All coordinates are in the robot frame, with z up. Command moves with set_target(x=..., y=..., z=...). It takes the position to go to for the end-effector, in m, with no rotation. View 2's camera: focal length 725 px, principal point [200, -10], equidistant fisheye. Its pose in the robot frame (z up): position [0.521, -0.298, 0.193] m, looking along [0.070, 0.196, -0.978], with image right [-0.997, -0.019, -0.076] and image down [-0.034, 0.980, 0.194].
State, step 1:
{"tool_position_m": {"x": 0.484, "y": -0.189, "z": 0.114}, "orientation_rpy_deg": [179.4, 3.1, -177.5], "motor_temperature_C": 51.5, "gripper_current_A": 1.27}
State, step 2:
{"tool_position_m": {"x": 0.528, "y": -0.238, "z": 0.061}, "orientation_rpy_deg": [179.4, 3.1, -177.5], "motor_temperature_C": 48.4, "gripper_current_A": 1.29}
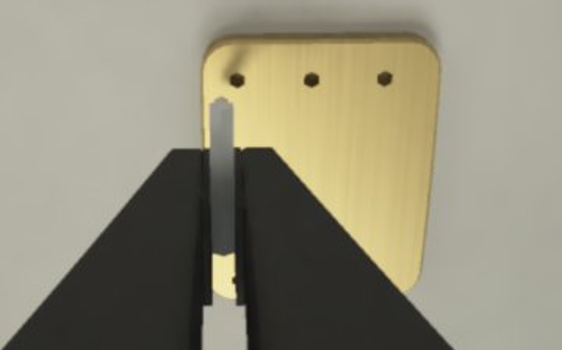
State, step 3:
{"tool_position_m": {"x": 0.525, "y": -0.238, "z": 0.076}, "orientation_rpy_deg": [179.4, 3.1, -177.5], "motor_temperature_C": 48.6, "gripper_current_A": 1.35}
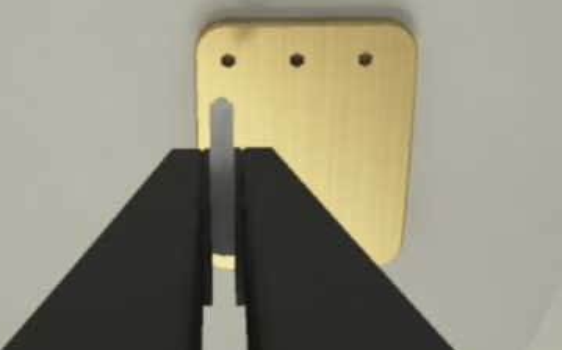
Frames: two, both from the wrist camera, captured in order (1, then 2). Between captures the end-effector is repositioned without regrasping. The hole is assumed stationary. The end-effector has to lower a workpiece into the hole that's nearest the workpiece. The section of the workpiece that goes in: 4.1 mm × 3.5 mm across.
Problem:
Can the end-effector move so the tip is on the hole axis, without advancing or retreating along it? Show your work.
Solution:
Now at {"x": 0.525, "y": -0.238, "z": 0.076}
Move by {"x": -0.001, "y": -0.004, "z": 0.000}
x: 0.525 - 0.001 = 0.524
y: -0.238 - 0.004 = -0.242
z: 0.076 + 0.000 = 0.076
Answer: set_target(x=0.524, y=-0.242, z=0.076)
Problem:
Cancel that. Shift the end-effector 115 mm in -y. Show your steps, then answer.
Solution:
Now at {"x": 0.525, "y": -0.238, "z": 0.076}
Move by {"x": 0.000, "y": -0.115, "z": 0.000}
x: 0.525 + 0.000 = 0.525
y: -0.238 - 0.115 = -0.353
z: 0.076 + 0.000 = 0.076
Answer: set_target(x=0.525, y=-0.353, z=0.076)
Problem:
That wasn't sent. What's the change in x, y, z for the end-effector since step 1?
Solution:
{"x": 0.041, "y": -0.049, "z": -0.038}
